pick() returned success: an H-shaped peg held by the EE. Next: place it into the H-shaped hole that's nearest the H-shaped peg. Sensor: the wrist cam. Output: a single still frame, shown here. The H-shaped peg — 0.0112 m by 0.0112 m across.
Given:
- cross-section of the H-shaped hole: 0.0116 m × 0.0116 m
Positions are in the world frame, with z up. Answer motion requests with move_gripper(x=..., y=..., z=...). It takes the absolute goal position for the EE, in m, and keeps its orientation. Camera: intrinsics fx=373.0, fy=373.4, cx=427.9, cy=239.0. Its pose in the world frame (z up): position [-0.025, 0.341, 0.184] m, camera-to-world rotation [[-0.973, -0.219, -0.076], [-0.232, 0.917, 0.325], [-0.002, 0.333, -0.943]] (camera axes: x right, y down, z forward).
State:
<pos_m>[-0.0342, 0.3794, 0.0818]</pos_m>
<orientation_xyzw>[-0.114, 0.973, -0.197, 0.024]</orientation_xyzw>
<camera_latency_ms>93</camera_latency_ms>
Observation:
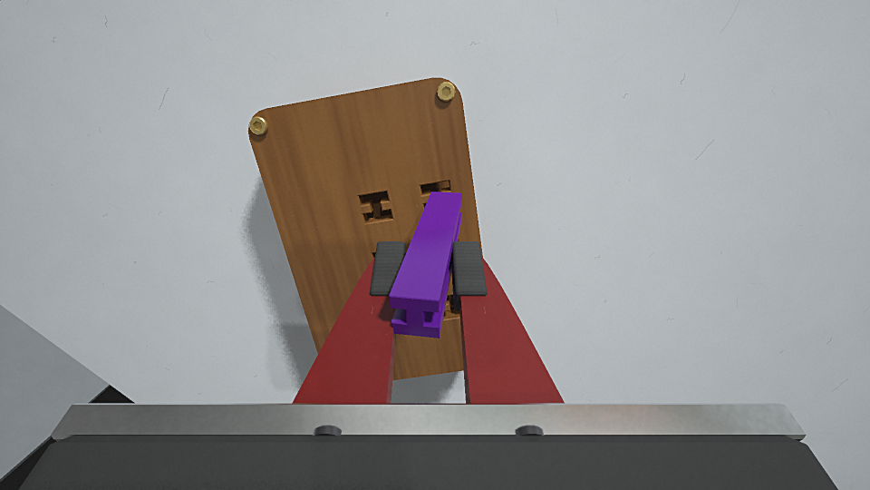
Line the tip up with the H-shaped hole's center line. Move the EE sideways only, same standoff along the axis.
move_gripper(x=-0.0310, y=0.3800, z=0.0818)
